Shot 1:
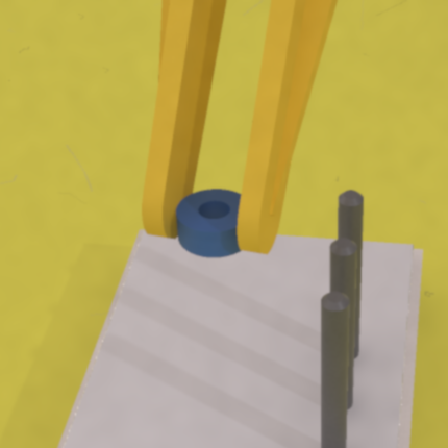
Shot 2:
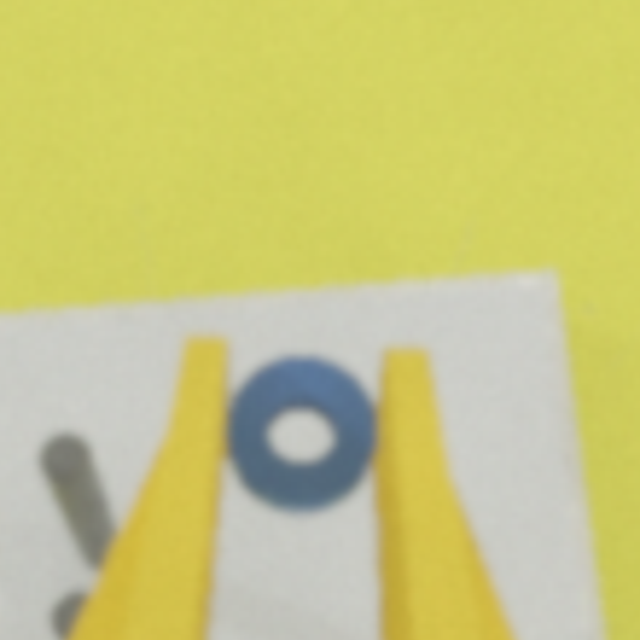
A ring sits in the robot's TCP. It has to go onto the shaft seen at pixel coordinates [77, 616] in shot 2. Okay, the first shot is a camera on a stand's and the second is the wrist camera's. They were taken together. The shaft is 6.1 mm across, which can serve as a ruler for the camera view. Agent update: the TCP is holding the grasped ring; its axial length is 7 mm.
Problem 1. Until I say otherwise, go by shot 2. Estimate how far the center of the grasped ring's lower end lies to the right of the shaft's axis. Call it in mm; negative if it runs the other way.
23.6
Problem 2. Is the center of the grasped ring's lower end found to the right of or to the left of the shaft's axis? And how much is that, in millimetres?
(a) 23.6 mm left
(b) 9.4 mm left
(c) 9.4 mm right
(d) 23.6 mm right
d
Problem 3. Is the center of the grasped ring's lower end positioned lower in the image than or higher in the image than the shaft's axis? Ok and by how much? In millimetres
16.8 mm higher
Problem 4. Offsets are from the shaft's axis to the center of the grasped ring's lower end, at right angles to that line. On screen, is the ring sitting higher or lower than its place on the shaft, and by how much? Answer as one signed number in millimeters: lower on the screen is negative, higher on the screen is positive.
+16.8 mm
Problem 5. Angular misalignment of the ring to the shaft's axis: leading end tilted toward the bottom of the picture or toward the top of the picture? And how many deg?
3° up
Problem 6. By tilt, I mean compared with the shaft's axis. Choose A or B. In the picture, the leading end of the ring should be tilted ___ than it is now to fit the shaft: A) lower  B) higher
A
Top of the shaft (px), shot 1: (343, 242)
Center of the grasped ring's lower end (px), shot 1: (215, 236)
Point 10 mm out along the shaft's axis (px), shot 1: (344, 206)
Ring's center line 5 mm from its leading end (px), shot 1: (214, 216)
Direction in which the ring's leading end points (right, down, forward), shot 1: [-0.01, 0.79, 0.62]
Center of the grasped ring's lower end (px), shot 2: (300, 442)
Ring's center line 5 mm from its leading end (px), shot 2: (301, 432)
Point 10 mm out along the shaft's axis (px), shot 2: (68, 600)
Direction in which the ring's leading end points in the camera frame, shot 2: [-0.07, 0.13, 0.99]
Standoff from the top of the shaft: 11.0 mm
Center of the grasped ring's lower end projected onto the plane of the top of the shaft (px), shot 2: (297, 468)
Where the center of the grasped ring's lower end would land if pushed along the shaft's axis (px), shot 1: (219, 276)
